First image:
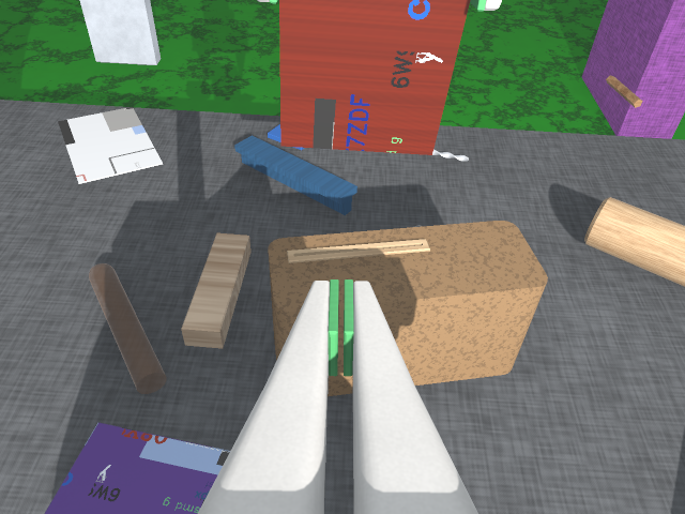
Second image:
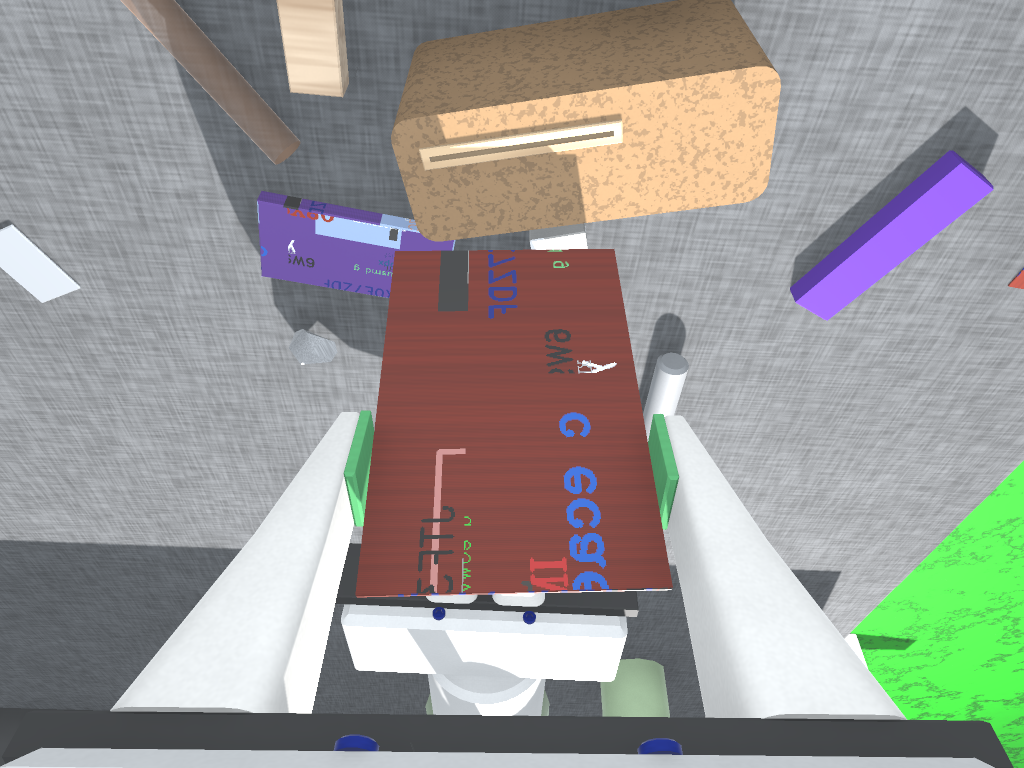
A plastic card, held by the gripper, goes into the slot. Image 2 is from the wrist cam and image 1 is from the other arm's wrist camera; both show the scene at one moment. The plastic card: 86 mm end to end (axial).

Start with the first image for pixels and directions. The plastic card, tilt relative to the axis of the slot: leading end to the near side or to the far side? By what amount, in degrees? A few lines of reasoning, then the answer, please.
If it were straight, the plastic card would be seen about 58° from end-on
It's seen about 52° from end-on
Its back end leans 58 - 52 = 6° to the near side, so its leading end points to the far side
So: far side, 6 degrees
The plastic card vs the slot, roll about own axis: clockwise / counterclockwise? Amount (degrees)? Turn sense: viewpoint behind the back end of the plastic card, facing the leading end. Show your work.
Across its leading end, its midline runs from [284, 145] to [428, 154]
Matched to the slot, that would run from [285, 153] to [426, 147]
So it's rolled about 9° clockwise
So: clockwise, 9 degrees
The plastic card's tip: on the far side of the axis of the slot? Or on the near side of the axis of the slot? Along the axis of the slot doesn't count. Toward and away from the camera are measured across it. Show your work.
The first image: leading end at [357, 150], slot at [359, 249]
The second image: leading end at [505, 250], slot at [520, 146]
Let g be the gap along the axis, d the offset away from the first image's camera, and s the offset to the right in the first image
s ≈ -3.6 mm
In the first image it looks 35.1 mm out along the axis: 0.74 g + 0.67 d + 0.01 s = 35.1
In the second image it looks 24.2 mm out along the axis: 0.46 g - 0.89 d + 0.08 s = 24.2
Solving: g = 49.3 mm, d = -2.0 mm
So: near side
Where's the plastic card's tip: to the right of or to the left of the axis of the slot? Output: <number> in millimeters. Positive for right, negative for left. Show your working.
Leading end at [357, 150], slot at [359, 249]
Gap along the axis ≈ 49.2 mm
Pushed straight in, it lands at [350, 252]
Its miss has a component of 8.7 px left
Scale that way ≈ 2.4 px/mm
Offset = 8.7 / 2.4 = 3.6 mm
So: -3.6
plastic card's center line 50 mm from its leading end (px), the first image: [373, 12]
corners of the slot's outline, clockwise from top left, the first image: [295, 253], [420, 242], [421, 245], [295, 256]
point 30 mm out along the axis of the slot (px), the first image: [363, 191]
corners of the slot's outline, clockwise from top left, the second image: [431, 156], [611, 131], [611, 136], [432, 162]
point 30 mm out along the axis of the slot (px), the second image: [520, 201]
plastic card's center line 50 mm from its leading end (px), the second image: [509, 418]
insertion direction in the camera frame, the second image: [0.01, -0.73, 0.69]
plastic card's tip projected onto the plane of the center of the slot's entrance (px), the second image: [507, 152]
